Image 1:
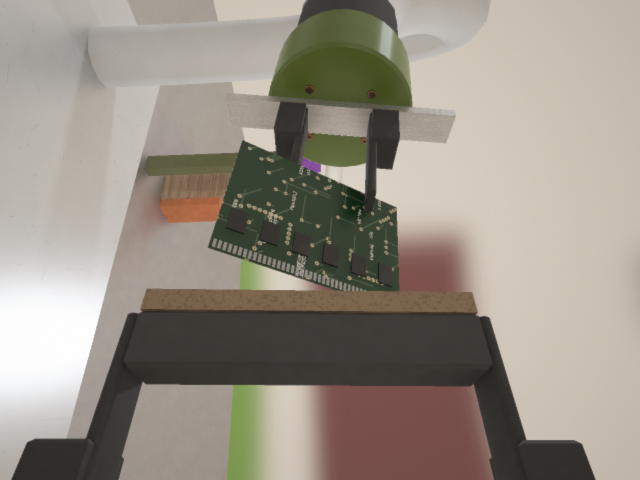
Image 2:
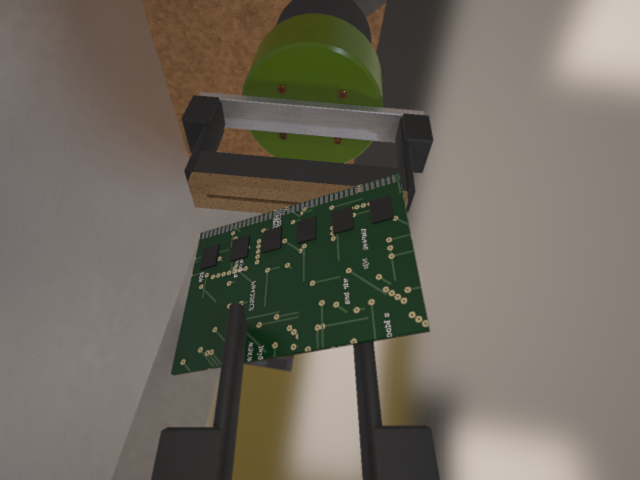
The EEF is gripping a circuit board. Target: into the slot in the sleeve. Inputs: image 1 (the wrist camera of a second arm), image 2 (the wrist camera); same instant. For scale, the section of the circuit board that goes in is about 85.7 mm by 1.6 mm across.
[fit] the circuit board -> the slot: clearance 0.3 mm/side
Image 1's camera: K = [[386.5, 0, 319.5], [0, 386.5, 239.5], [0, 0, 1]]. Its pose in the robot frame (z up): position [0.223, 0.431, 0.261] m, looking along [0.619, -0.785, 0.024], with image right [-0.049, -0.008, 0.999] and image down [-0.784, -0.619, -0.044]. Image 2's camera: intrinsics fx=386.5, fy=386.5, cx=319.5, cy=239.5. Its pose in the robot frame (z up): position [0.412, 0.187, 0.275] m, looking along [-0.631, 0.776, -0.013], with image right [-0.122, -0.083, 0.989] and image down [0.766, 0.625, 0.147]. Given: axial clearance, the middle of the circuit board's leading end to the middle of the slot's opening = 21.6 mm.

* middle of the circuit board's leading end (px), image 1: [311, 281]
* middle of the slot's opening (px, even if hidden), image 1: [310, 303]
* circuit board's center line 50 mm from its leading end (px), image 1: [322, 191]
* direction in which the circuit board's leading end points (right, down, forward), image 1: [-0.09, 0.80, -0.59]
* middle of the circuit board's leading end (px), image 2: [292, 206]
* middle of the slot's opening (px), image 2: [297, 204]
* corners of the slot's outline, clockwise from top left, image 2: [209, 195], [386, 210], [385, 214], [210, 198]
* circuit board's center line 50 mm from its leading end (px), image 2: [287, 324]
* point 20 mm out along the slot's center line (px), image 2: [292, 237]
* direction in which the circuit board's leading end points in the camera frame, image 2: [-0.02, -0.80, 0.60]
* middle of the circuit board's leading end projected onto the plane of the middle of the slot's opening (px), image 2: [298, 170]
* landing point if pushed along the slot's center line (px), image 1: [311, 331]
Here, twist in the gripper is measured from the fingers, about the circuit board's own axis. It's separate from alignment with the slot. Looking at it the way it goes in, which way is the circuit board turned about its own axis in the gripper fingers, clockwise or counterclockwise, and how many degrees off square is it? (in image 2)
26° counterclockwise
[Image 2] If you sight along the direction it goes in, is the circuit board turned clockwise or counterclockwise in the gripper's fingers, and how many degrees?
Counterclockwise, 26 degrees
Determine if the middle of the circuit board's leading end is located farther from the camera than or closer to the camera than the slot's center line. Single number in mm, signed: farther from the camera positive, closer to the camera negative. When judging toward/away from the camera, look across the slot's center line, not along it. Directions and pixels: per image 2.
-21.0
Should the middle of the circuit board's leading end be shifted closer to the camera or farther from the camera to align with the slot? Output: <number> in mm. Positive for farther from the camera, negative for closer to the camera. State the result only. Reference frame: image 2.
21.0
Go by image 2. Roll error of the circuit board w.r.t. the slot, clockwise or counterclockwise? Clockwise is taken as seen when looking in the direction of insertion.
counterclockwise
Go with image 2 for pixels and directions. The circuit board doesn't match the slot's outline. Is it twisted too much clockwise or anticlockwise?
anticlockwise
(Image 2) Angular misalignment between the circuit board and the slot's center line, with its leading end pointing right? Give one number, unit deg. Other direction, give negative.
-6
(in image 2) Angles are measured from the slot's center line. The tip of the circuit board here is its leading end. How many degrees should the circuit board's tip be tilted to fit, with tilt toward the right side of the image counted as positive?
6°
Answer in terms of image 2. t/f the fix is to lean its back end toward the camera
true
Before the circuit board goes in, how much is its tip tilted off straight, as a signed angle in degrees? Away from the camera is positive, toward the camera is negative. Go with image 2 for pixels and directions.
-2°
